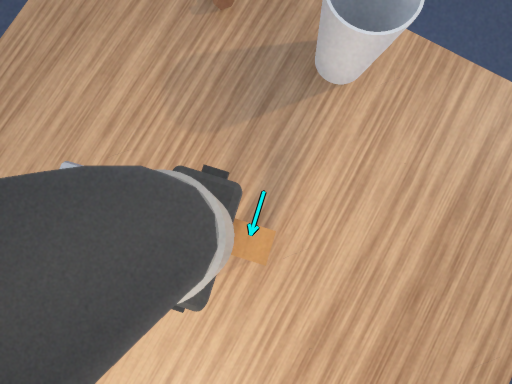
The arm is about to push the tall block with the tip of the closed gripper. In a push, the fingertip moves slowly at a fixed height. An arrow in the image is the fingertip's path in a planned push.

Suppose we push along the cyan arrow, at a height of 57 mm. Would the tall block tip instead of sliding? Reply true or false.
true
